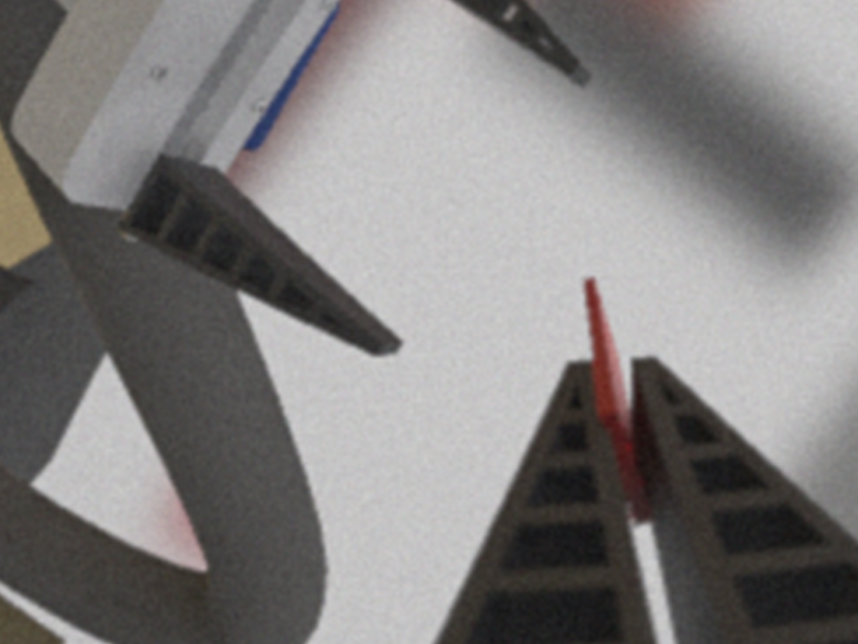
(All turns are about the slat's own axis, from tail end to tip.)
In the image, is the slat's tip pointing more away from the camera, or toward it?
Away

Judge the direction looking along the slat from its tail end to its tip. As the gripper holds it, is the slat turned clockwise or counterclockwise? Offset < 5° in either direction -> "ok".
Counterclockwise
